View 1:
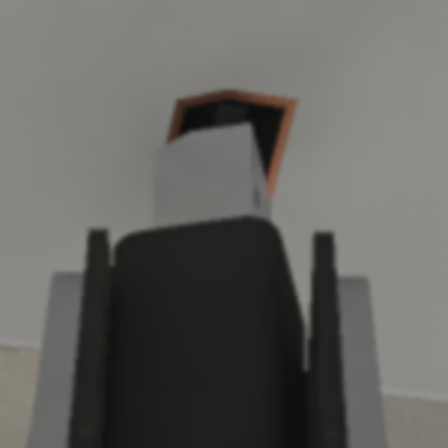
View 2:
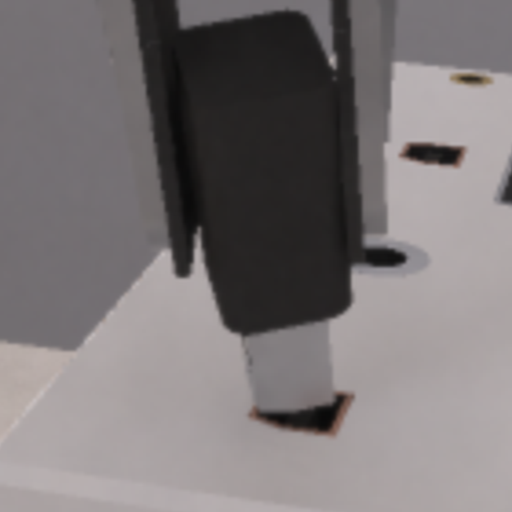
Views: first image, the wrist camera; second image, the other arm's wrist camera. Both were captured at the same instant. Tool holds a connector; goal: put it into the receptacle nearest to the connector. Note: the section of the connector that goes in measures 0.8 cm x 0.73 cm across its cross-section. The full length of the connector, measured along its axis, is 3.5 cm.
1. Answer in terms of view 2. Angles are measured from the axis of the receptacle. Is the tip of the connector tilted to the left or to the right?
The tip is tilted to the right.

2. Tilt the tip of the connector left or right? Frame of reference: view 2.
Left

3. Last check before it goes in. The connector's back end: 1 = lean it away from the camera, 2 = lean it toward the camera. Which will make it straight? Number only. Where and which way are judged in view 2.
1

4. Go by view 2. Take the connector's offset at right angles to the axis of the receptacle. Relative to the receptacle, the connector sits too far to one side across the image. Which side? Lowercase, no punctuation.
left

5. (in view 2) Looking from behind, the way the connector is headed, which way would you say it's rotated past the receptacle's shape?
Counterclockwise.

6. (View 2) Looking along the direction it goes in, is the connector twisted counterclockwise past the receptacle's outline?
Yes.
